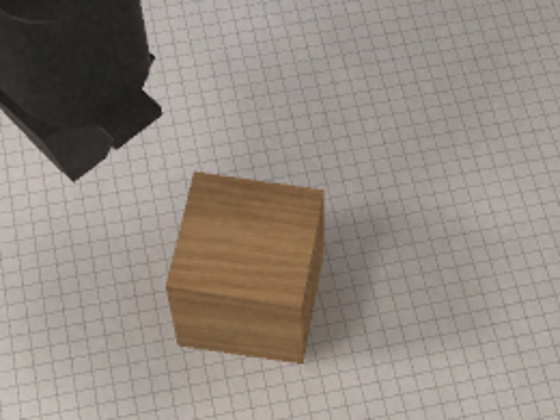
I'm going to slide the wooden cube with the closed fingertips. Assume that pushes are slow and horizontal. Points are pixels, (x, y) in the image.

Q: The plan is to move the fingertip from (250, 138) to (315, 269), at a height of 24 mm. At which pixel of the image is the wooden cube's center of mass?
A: (249, 269)

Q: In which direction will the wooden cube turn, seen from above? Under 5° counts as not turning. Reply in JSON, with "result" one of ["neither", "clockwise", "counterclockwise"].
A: {"result": "clockwise"}
